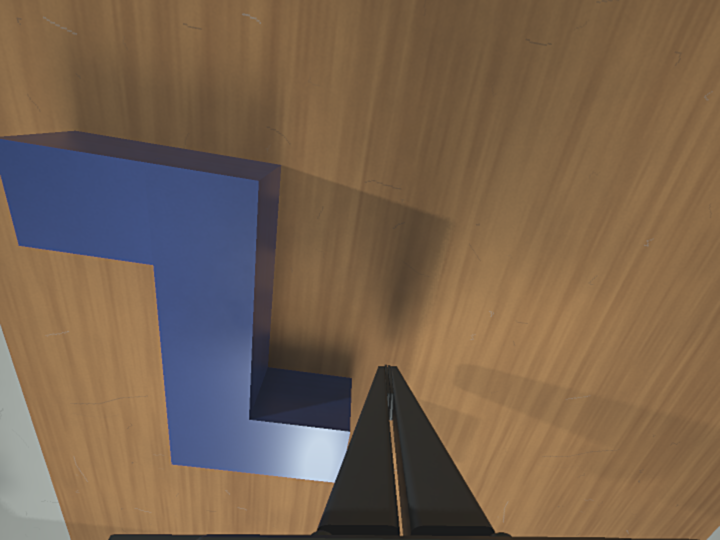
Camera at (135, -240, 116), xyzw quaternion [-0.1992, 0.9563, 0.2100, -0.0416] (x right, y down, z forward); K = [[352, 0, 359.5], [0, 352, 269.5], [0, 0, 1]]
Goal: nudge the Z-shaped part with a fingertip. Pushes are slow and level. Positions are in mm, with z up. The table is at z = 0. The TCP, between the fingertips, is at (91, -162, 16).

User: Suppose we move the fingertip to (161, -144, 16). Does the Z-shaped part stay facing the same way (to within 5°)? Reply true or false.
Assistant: false
